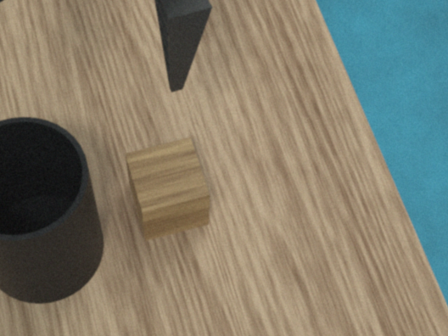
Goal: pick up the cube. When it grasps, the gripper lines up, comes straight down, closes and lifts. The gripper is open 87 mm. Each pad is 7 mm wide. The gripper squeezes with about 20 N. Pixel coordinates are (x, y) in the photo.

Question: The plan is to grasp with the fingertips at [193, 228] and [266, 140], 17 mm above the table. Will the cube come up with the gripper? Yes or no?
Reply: No
